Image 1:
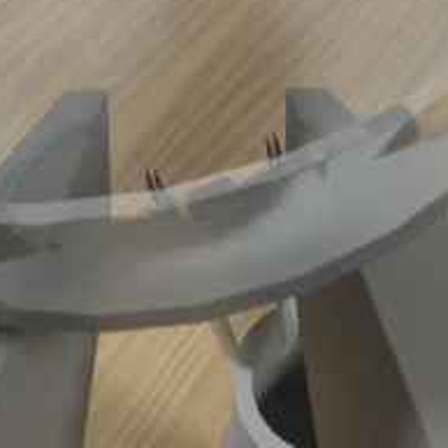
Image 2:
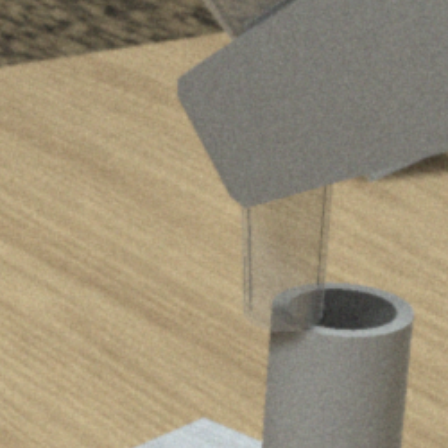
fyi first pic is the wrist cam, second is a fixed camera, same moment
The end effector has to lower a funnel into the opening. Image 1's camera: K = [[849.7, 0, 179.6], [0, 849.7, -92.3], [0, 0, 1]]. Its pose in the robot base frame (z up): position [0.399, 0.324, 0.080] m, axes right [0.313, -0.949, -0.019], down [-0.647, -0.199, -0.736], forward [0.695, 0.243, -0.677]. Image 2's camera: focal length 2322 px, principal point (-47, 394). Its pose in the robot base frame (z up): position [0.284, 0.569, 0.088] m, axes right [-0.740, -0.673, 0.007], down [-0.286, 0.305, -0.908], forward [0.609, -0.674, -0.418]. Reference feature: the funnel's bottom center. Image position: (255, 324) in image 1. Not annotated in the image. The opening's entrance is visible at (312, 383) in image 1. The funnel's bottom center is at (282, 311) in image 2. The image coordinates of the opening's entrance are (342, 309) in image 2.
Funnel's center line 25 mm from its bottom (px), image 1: (230, 228)
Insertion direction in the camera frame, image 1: [0.02, 0.74, 0.68]
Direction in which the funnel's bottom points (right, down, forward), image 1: [0.16, 0.73, 0.67]
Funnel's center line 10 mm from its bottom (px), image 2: (284, 244)
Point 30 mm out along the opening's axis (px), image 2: (360, 91)
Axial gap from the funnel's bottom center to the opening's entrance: 0.9 mm
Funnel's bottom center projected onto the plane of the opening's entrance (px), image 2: (282, 317)
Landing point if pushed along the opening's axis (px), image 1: (254, 327)
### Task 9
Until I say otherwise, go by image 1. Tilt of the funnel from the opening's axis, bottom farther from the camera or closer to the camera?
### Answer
Farther
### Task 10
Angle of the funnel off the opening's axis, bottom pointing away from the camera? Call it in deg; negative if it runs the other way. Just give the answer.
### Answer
+2.1
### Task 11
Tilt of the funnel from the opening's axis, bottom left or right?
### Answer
Right
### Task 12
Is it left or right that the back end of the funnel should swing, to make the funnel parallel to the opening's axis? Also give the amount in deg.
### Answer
8.0 degrees right
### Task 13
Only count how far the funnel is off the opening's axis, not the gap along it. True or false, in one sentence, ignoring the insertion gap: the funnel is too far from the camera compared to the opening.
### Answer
True, it is too far from the camera.
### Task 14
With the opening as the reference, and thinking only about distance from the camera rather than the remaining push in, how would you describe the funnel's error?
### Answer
Further from the camera than the target
